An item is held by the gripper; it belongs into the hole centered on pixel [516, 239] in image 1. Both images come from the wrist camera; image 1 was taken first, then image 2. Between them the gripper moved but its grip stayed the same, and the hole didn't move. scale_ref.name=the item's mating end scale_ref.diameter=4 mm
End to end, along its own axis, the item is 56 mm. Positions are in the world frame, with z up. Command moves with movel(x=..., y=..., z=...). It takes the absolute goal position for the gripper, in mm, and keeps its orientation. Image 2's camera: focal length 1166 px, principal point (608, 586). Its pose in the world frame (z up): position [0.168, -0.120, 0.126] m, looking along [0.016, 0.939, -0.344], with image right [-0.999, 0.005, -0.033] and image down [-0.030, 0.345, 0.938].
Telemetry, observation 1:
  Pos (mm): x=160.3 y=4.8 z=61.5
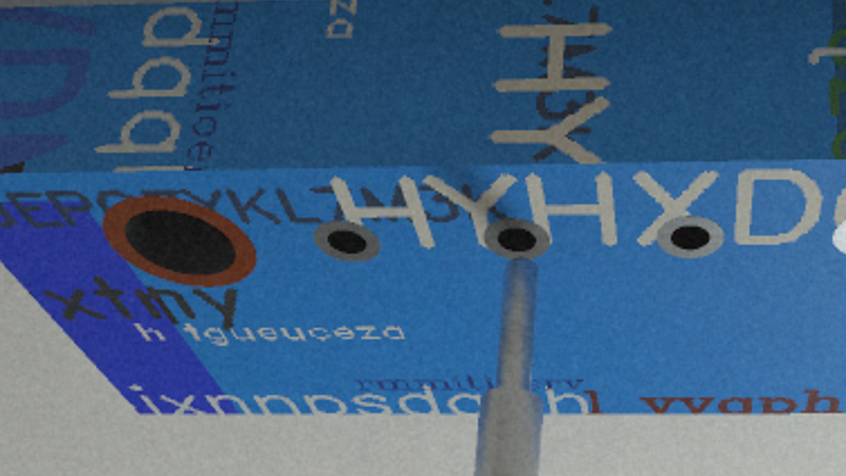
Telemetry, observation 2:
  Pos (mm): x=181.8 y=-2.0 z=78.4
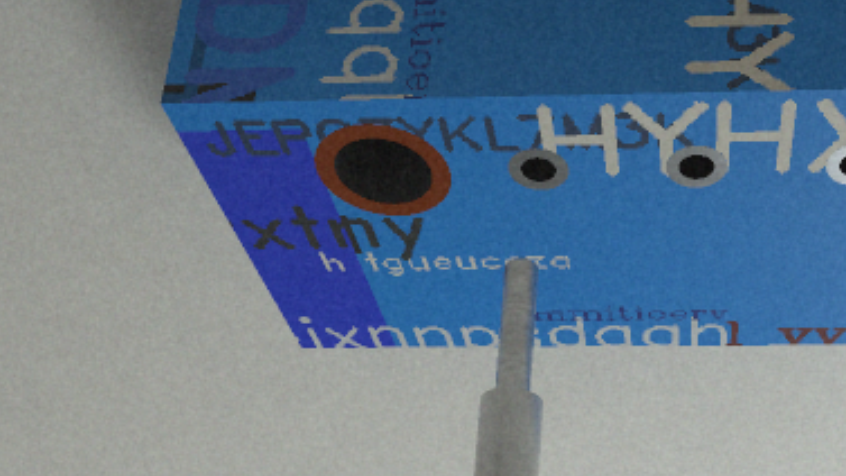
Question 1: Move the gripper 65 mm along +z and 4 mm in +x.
movel(x=185.8, y=-2.0, z=143.4)

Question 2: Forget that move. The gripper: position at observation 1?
x=160.3 y=4.8 z=61.5
